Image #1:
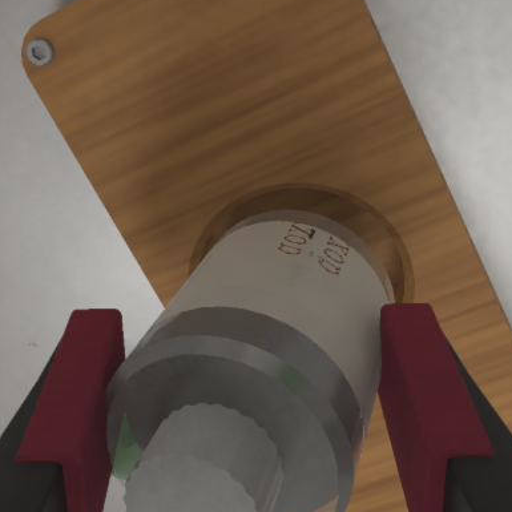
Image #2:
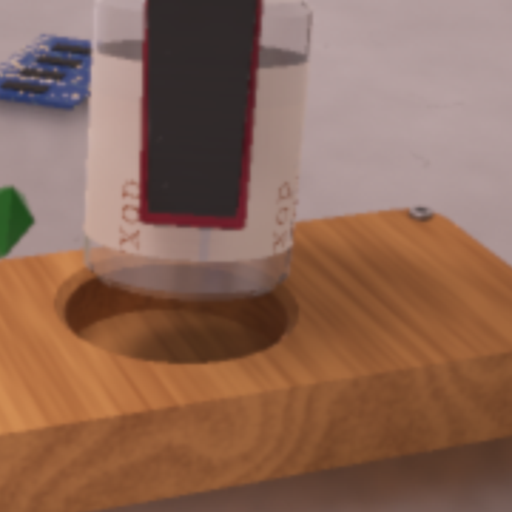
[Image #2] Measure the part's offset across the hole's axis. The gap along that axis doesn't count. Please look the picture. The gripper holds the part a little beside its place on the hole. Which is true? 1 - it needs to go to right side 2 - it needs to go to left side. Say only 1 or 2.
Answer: 2
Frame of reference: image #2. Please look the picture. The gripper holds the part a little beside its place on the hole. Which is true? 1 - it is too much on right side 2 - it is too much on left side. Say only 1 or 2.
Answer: 1
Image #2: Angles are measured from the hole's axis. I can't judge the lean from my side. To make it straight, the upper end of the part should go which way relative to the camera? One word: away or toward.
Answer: toward
